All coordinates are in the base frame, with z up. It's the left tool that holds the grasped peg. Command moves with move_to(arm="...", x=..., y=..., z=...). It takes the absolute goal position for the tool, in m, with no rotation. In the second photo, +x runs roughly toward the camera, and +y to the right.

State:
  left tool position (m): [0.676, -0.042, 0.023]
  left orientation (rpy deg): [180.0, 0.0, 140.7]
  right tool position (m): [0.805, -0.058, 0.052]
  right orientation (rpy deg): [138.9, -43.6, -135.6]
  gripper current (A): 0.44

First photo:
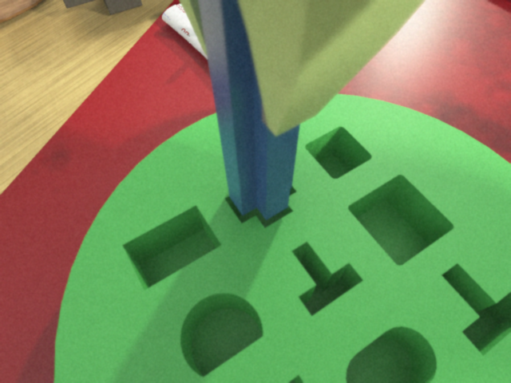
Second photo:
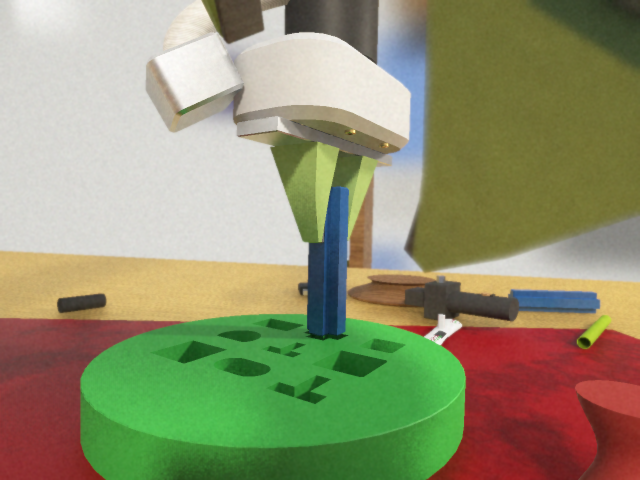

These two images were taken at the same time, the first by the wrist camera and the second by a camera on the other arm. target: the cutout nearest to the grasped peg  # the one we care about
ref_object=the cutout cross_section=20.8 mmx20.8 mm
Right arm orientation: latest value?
[138.9, -43.6, -135.6]
